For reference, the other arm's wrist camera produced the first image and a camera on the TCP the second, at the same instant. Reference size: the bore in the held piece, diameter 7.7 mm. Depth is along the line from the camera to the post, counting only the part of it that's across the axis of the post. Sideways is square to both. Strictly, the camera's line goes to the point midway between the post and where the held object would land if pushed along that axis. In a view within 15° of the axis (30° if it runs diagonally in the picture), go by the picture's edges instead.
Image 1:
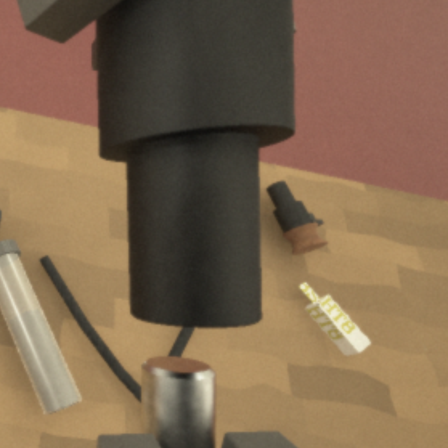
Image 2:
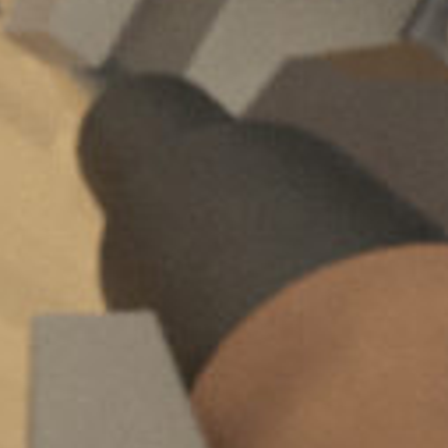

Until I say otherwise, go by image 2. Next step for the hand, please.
Move the held piece 1.5 mm down in the image. Then slide it straight on.

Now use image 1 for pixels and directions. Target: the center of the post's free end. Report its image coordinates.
(177, 363)

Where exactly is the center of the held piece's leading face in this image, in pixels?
(192, 317)

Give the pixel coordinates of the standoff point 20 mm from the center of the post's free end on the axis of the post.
(177, 174)

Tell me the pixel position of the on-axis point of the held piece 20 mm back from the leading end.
(187, 122)

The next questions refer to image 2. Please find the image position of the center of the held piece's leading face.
(151, 145)

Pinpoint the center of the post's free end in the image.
(134, 139)

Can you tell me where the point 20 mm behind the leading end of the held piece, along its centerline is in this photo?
(260, 282)

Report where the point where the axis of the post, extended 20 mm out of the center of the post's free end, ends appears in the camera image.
(224, 257)

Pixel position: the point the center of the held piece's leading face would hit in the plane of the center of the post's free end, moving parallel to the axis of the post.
(132, 122)

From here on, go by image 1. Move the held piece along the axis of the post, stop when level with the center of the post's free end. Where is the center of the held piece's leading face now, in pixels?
(192, 366)
